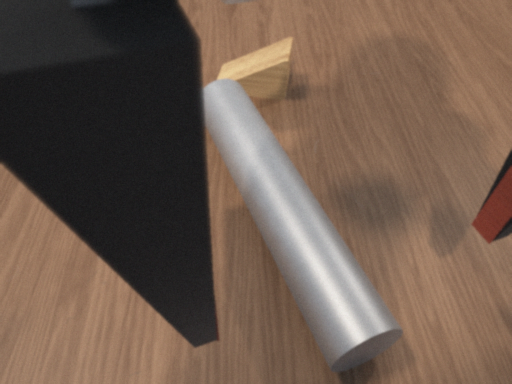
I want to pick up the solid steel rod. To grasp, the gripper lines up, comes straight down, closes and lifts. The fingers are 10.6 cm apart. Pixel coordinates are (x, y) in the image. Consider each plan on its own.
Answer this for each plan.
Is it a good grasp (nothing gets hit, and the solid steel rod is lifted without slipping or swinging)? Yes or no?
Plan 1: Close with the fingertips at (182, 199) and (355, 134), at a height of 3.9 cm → No
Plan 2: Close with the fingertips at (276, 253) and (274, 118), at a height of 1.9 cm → No
